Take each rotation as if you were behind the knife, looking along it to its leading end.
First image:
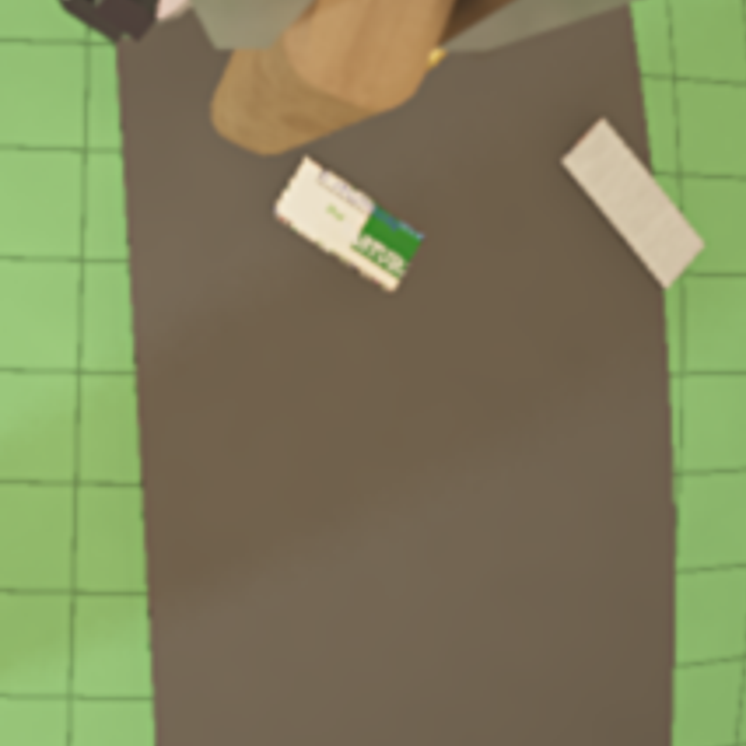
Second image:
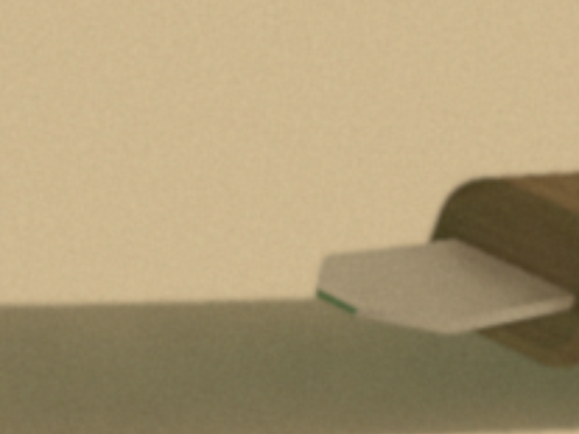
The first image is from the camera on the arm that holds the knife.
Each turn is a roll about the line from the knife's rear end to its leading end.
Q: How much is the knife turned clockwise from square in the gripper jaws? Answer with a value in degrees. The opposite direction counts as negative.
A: 26

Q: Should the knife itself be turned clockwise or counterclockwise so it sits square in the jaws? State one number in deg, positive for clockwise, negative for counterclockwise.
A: -26
